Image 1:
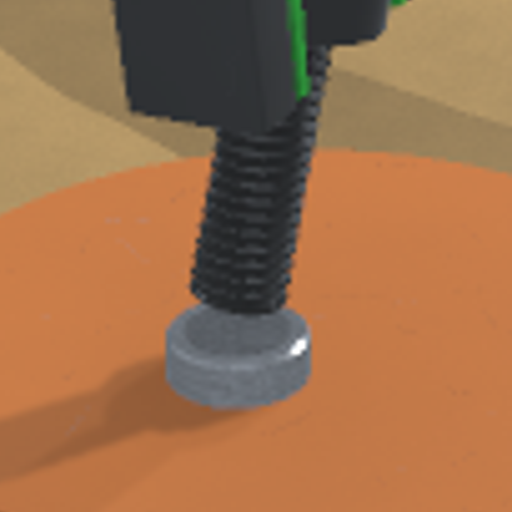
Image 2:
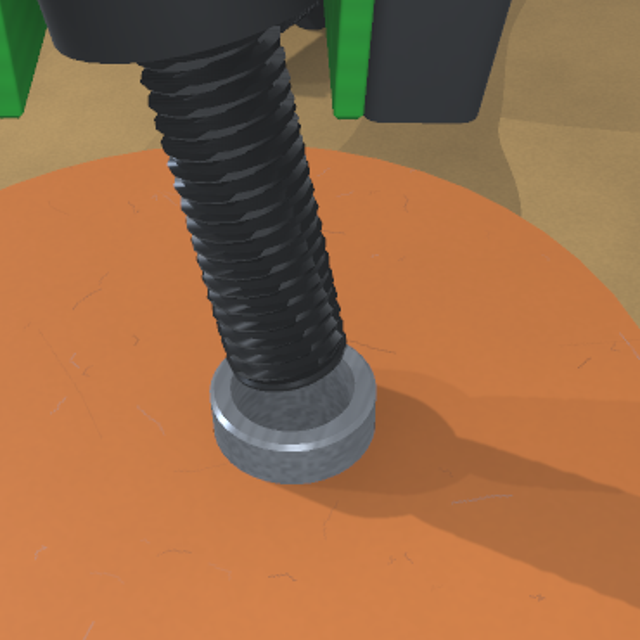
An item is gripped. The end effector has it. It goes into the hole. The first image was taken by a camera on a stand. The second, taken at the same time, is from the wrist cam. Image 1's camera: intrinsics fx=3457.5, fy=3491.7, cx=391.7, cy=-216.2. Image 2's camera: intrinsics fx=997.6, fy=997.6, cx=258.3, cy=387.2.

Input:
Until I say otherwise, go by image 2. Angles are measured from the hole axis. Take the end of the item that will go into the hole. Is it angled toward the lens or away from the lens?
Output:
Toward the lens

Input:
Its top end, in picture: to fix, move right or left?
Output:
right

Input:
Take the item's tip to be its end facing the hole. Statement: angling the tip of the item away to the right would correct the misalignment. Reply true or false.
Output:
false
